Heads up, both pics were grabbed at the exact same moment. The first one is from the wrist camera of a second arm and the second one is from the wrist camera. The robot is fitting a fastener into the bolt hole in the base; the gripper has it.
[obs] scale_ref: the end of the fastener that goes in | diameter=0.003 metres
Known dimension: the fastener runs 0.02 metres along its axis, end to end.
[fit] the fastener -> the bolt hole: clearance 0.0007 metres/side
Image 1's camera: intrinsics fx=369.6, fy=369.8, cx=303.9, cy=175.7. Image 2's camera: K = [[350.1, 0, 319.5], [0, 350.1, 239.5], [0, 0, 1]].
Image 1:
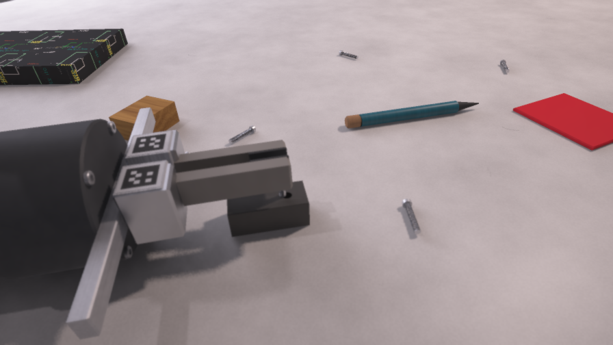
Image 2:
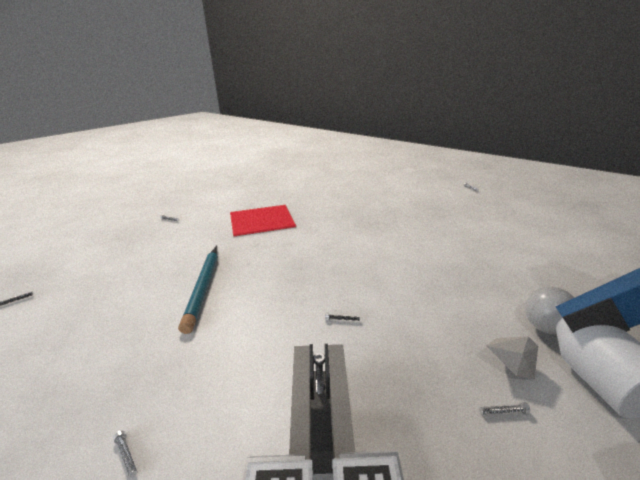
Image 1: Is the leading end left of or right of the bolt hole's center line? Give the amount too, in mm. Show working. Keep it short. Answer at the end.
Leading end at (282, 195), bolt hole at (287, 195)
Gap along the axis ≈ 0.4 mm
Pushed straight in, it lands at (282, 195)
Its miss has a component of 4.4 px left
Scale that way ≈ 2.23 px/mm
Offset = 4.4 / 2.23 = 2.0 mm
Answer: 2.0 mm left
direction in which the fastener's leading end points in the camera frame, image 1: [0.05, 0.78, 0.62]
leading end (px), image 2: (320, 390)
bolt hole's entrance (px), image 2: (320, 387)
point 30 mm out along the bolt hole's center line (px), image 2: (318, 333)
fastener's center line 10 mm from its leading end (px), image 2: (319, 374)
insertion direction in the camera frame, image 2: [0.03, 0.88, 0.48]
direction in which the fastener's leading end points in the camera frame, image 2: [0.02, 0.87, 0.50]
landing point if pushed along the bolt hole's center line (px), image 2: (320, 391)
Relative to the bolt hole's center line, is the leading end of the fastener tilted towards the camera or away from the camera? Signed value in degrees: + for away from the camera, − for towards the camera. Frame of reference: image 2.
1
